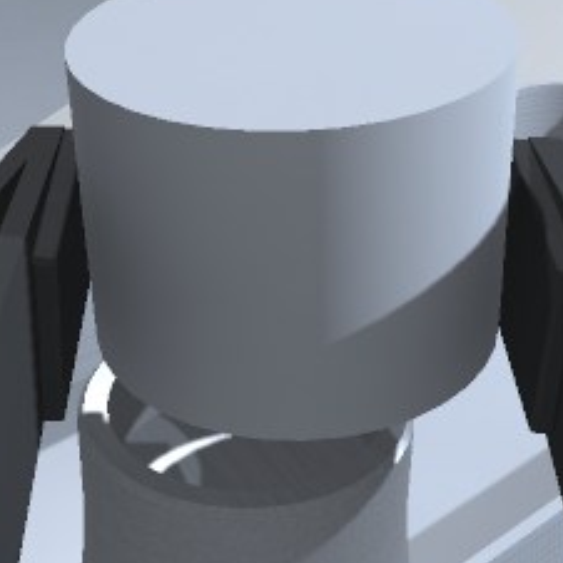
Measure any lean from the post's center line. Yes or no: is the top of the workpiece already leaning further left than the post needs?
yes

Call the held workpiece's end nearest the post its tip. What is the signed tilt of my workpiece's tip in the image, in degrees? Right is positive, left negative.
2°

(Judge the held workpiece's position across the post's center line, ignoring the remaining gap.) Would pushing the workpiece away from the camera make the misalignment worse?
Yes

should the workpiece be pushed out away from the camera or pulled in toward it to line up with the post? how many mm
pulled in toward the camera, 2.2 mm

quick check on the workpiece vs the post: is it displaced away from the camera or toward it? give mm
away from the camera, 2.2 mm

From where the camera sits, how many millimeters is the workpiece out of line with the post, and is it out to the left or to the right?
4.8 mm, to the right
